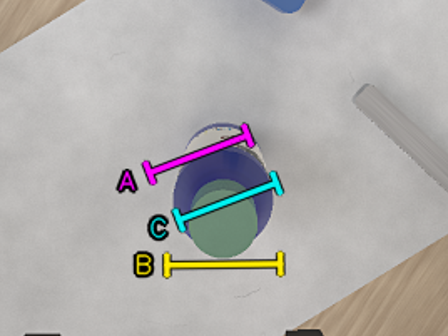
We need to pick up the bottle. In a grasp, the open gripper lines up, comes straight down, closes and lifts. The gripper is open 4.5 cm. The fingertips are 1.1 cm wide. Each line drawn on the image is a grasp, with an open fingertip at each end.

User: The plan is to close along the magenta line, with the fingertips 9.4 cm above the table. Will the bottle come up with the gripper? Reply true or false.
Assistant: false
